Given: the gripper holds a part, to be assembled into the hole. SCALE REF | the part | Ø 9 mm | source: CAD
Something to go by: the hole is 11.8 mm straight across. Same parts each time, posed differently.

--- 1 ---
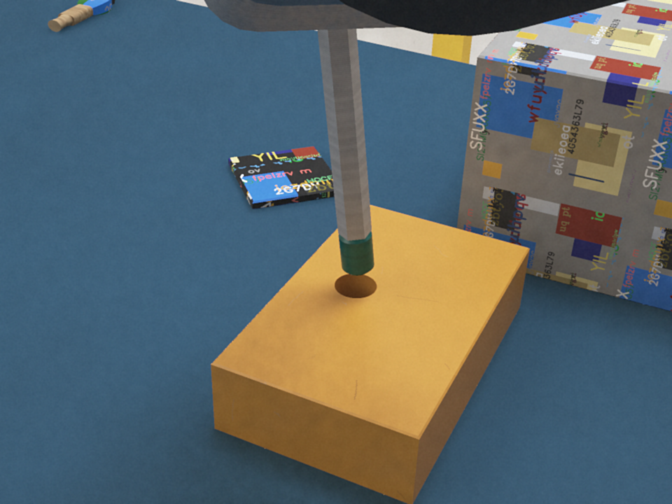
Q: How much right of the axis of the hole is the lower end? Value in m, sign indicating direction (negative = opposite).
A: 0.0005
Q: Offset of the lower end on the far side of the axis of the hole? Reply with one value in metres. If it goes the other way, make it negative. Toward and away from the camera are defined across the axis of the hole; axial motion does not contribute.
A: -0.0019
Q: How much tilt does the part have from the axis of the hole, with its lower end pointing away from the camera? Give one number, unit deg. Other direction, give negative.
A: 2
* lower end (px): (358, 268)
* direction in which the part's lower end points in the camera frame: [0.08, 0.81, 0.57]

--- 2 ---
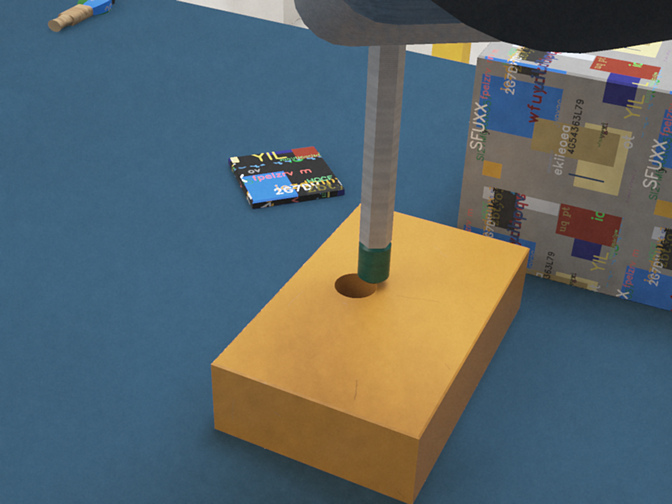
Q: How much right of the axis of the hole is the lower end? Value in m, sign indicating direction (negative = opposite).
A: 0.0047
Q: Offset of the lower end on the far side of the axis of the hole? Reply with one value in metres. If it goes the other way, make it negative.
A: 0.0019
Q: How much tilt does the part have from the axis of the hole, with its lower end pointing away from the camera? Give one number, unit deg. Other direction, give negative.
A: 0
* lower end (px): (373, 276)
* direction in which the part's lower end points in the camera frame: [-0.03, 0.83, 0.56]

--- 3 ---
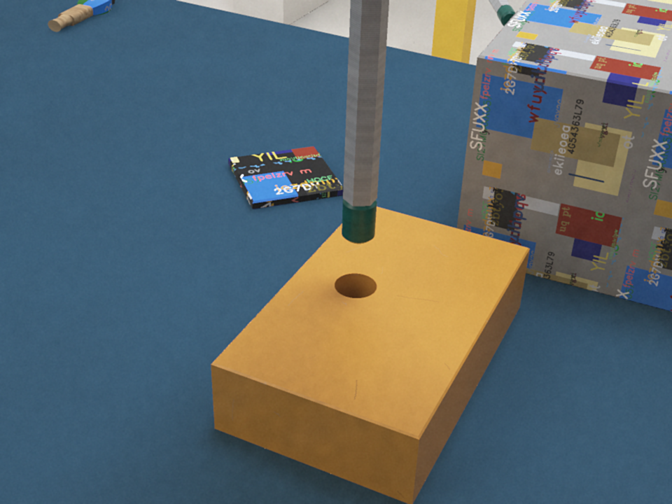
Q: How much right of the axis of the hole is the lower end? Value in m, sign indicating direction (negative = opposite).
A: 0.0000
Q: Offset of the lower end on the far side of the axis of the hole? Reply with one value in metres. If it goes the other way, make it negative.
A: 0.0000
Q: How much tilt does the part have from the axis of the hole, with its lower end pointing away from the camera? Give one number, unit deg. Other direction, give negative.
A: 0
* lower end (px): (358, 236)
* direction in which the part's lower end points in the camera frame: [-0.03, 0.83, 0.56]

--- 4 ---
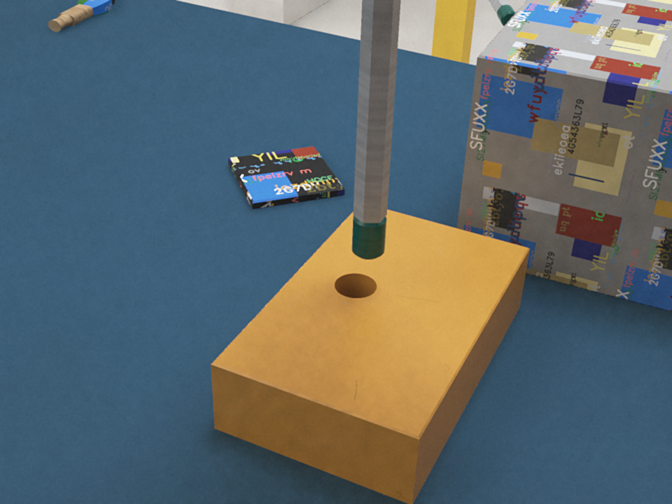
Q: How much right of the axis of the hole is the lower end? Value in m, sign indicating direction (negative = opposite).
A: 0.0029
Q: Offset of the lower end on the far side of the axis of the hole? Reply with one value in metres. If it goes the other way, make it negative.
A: 0.0005
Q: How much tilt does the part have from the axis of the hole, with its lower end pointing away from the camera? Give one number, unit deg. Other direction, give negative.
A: 0
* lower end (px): (368, 252)
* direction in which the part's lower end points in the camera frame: [-0.03, 0.83, 0.56]

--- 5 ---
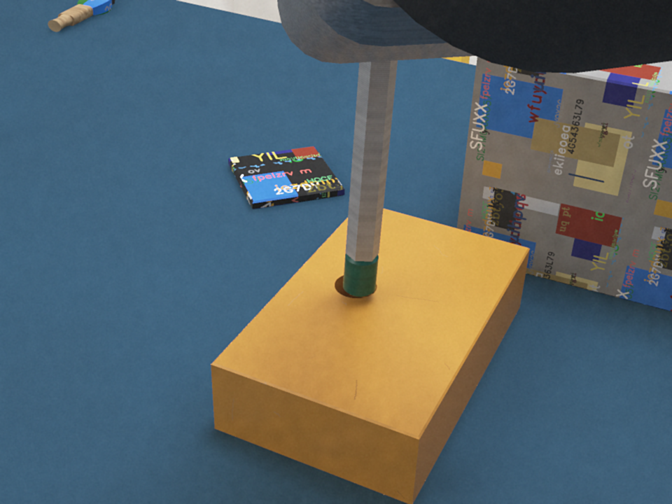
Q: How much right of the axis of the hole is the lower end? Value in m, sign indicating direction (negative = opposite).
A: 0.0010
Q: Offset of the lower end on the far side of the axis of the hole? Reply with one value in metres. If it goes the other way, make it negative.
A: -0.0047
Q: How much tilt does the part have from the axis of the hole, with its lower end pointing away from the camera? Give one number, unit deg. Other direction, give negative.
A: 0
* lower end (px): (359, 289)
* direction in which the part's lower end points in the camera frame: [-0.06, 0.83, 0.55]

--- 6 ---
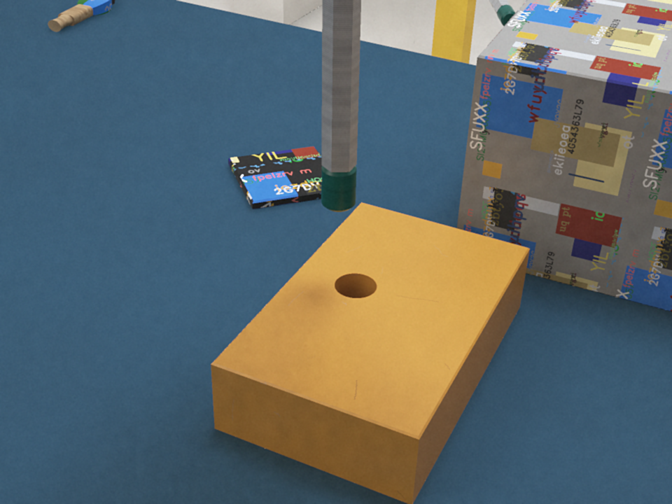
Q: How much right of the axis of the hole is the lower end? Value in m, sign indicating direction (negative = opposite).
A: -0.0055
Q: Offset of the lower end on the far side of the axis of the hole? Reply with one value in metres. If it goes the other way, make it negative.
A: -0.0009
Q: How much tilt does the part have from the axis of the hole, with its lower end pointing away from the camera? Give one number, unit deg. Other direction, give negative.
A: 0
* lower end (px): (338, 205)
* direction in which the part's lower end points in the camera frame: [-0.01, 0.83, 0.56]

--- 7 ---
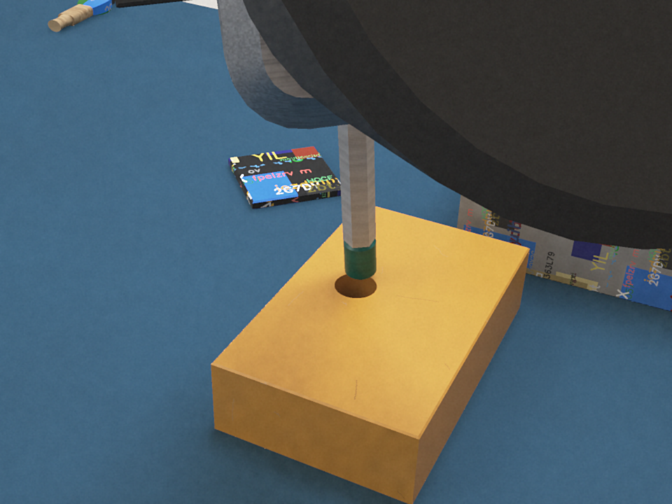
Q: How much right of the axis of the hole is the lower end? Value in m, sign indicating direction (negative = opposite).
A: 0.0012
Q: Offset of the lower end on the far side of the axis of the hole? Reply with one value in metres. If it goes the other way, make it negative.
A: 0.0039
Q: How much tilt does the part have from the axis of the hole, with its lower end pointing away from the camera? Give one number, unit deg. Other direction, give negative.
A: 6
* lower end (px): (360, 271)
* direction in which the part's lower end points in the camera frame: [0.04, 0.77, 0.64]

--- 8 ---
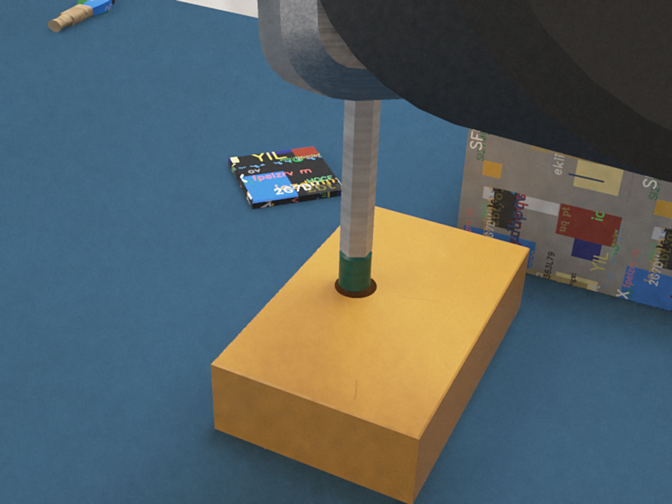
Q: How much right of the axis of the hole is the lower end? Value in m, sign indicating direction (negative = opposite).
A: -0.0004
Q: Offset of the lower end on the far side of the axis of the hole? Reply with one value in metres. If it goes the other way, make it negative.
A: 0.0000
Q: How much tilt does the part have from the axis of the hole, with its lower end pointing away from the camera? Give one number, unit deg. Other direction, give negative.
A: 0
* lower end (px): (354, 285)
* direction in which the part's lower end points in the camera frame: [-0.03, 0.83, 0.55]
